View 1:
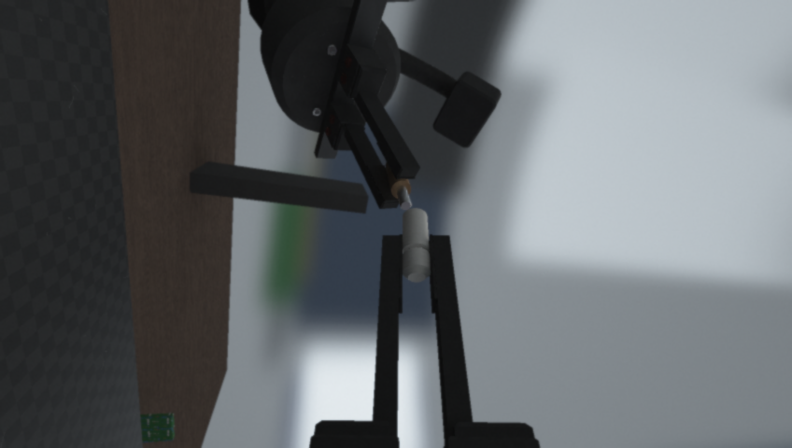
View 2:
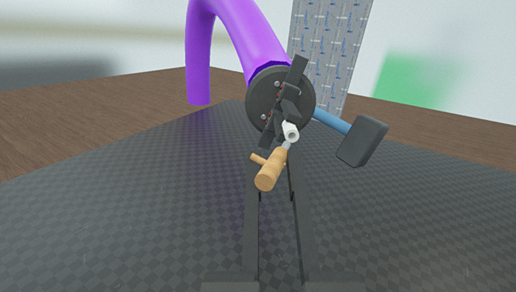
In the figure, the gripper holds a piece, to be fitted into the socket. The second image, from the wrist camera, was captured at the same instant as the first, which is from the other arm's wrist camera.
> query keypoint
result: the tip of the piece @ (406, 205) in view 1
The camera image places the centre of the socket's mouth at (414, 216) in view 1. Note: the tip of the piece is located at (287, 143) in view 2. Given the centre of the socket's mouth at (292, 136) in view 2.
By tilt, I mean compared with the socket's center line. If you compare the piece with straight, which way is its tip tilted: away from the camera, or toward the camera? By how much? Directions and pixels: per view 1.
Toward the camera, 17 degrees
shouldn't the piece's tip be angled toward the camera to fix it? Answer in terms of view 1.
no
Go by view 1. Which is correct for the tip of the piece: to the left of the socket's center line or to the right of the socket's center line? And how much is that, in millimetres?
left, 3.0 mm
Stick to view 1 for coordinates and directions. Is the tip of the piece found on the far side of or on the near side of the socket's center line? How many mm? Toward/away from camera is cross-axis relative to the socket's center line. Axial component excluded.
far side, 2.7 mm
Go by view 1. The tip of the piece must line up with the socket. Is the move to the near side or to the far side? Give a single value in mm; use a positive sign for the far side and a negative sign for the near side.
-2.7
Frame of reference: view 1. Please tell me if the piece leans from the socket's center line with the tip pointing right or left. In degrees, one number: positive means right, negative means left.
8
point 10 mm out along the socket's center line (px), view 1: (414, 196)
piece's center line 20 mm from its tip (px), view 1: (399, 183)
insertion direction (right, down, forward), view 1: [-0.01, 0.74, -0.67]
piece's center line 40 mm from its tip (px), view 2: (264, 181)
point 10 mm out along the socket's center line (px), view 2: (294, 142)
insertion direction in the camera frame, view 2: [0.02, -0.39, 0.92]
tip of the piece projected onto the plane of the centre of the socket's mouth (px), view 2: (285, 138)
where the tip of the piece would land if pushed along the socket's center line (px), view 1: (406, 222)
